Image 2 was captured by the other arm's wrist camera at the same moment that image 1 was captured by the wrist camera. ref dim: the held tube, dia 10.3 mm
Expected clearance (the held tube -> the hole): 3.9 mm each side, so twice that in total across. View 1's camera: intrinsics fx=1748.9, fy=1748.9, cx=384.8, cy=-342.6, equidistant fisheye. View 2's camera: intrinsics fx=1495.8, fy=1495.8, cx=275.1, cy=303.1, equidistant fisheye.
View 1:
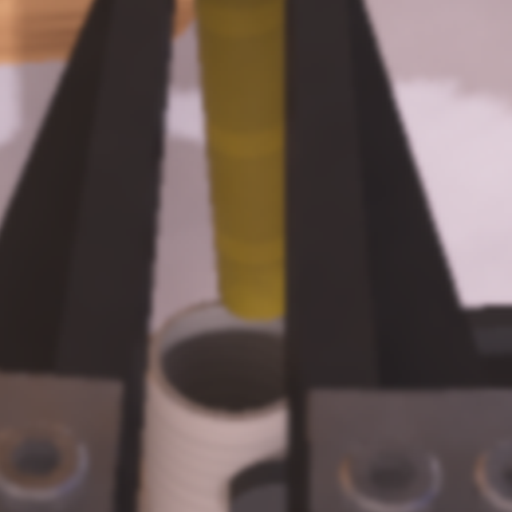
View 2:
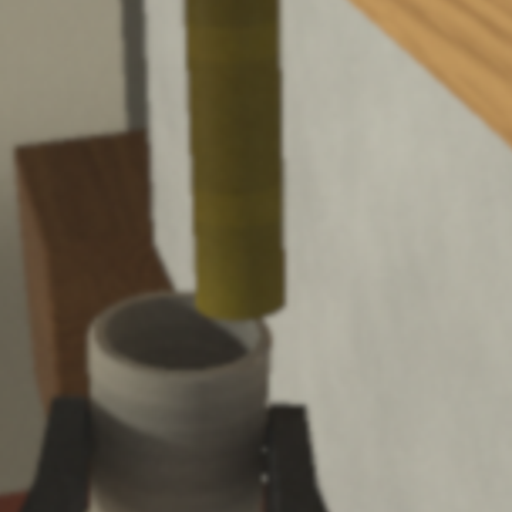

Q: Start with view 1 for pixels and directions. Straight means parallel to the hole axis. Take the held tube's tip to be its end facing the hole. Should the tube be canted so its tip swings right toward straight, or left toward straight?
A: Left
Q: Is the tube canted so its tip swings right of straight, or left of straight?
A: Right
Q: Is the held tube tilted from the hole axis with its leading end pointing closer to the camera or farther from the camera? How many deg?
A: farther, 4°
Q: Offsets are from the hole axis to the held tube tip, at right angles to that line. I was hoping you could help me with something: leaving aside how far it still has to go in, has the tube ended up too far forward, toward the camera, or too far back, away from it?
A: back
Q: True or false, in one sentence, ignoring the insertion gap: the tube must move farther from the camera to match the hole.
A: False, it must not move farther from the camera.
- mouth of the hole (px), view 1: (232, 358)
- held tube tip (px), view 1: (258, 290)
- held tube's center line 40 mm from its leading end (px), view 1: (244, 56)
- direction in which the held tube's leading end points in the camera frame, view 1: [-0.01, 0.87, 0.49]
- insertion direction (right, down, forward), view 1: [-0.08, 0.90, 0.42]
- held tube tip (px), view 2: (241, 302)
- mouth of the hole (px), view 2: (181, 331)
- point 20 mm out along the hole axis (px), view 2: (187, 173)
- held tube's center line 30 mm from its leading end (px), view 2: (233, 44)
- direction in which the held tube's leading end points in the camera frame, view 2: [0.02, 0.92, 0.40]
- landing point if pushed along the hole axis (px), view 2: (238, 346)
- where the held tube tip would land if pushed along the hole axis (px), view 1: (257, 320)
